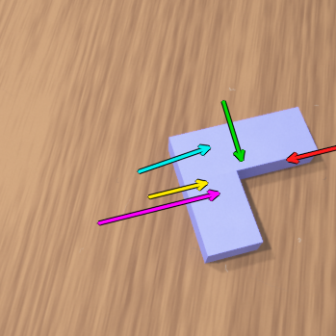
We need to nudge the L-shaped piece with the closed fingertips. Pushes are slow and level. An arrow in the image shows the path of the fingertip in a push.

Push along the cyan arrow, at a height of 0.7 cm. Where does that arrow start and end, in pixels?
From (139, 171) to (208, 147)

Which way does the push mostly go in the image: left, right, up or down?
right

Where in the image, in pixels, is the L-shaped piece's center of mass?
(234, 172)

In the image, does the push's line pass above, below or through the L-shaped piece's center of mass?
Above it

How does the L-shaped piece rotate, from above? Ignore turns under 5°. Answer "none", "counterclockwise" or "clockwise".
clockwise
